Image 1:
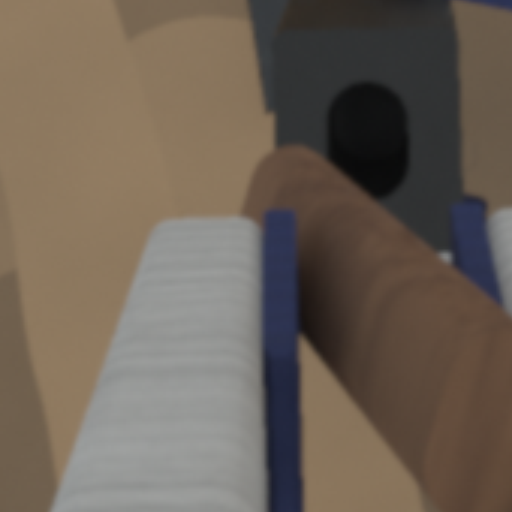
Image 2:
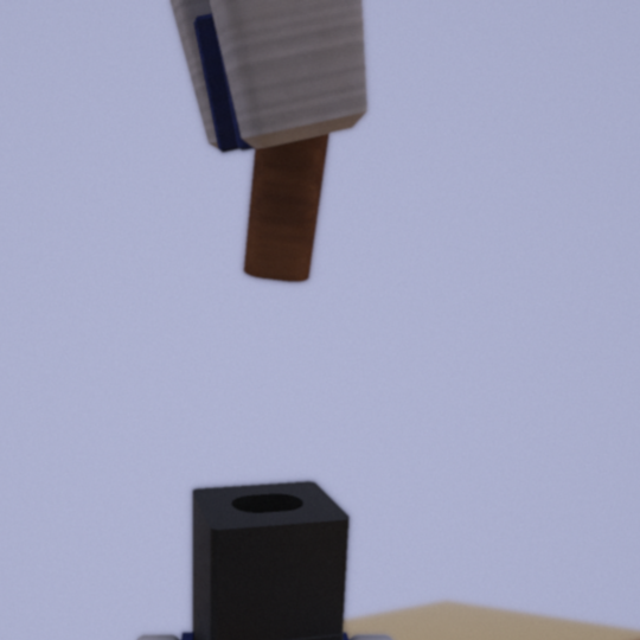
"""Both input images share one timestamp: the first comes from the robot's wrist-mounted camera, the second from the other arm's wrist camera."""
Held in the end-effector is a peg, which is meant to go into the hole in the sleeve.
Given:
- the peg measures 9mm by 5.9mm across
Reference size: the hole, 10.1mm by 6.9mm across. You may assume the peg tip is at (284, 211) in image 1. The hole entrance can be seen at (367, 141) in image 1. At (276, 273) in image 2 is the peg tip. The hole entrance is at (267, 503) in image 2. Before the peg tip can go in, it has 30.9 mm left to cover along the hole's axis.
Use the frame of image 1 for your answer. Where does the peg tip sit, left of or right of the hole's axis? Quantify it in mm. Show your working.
Tip at (284, 211), hole at (367, 141)
Gap along the axis ≈ 30.9 mm
Pushed straight in, it lands at (306, 120)
Its miss has a component of 61.7 px left
Scale that way ≈ 11.88 px/mm
Offset = 61.7 / 11.88 = 5.2 mm
Answer: 5.2 mm left
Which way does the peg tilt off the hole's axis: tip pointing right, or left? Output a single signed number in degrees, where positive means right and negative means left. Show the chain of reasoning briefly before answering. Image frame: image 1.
Tip at (284, 211)
30 mm back along its center line: (405, 335)
If it were straight, that would be at (251, 352)
The difference has a component of 153.2 px right
At about 18.9 px/mm, that's 153.2 / 18.9 = 8.1 mm
Its back end leans asin(8.1 / 30) = 16° that way, so its tip points left
Answer: -16
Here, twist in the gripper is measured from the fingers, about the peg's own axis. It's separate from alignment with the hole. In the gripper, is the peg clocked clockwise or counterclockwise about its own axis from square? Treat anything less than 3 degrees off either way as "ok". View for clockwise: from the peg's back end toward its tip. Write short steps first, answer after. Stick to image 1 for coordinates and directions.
Across its tip, its midline runs from (266, 275) to (303, 147)
Square in the fingers, that would run from (286, 276) to (282, 145)
So it's rolled about 19° clockwise
Answer: clockwise
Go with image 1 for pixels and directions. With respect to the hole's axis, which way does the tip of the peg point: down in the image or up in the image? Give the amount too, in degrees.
1 degree down
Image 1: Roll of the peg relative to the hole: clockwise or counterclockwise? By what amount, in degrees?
19 degrees clockwise
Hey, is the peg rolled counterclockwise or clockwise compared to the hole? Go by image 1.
clockwise
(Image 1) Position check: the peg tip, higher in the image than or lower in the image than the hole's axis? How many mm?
1.7 mm higher
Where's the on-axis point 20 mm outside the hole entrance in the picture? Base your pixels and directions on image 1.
(363, 198)
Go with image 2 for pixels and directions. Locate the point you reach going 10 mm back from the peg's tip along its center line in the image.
(285, 198)
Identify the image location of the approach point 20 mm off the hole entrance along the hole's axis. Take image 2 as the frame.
(271, 360)
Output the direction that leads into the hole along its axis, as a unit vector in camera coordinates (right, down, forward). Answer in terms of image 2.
[-0.01, 0.96, 0.26]
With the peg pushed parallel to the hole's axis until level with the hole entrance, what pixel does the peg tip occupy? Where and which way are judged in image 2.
(270, 489)
